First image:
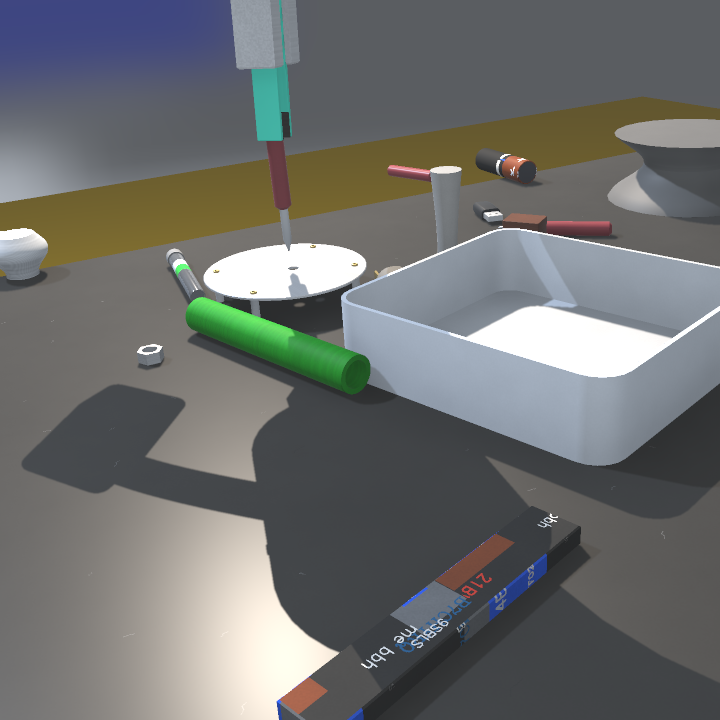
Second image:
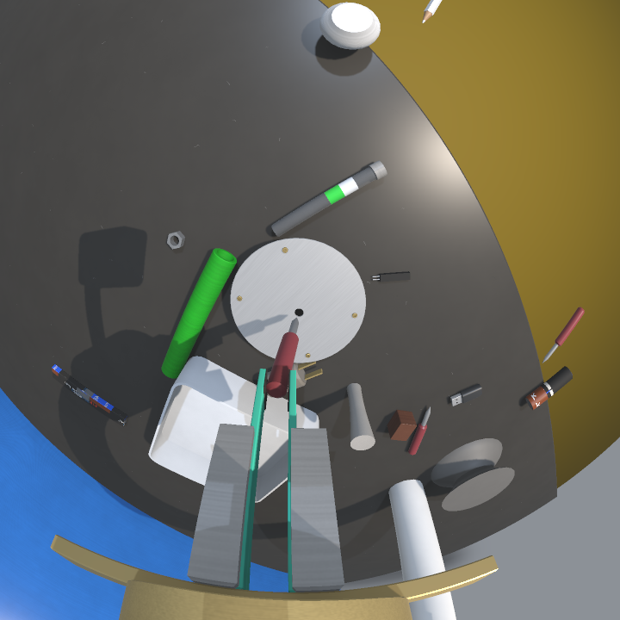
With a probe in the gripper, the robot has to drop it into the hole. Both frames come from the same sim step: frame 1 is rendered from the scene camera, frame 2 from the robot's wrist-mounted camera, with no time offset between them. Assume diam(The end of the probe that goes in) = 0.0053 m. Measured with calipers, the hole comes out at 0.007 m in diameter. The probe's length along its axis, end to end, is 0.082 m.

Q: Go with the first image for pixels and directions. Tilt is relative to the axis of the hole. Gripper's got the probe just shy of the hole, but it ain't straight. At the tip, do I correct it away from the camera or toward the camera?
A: Toward
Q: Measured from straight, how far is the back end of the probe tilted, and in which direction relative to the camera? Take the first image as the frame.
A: 4°, toward the camera
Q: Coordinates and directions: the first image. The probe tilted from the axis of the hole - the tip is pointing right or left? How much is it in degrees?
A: 2 deg right
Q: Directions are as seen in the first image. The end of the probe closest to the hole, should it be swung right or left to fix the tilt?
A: It should be swung left.
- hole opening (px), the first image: (293, 268)
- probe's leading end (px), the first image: (289, 251)
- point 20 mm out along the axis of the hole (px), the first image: (290, 238)
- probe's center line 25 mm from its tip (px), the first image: (284, 213)
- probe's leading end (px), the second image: (296, 317)
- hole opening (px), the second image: (299, 312)
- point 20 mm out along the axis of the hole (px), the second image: (297, 325)
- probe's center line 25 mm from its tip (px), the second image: (291, 334)
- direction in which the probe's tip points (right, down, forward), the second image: [0.06, -0.40, 0.91]
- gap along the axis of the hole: 12 mm
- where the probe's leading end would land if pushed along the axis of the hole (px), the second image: (297, 311)
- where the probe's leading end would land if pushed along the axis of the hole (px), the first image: (290, 268)
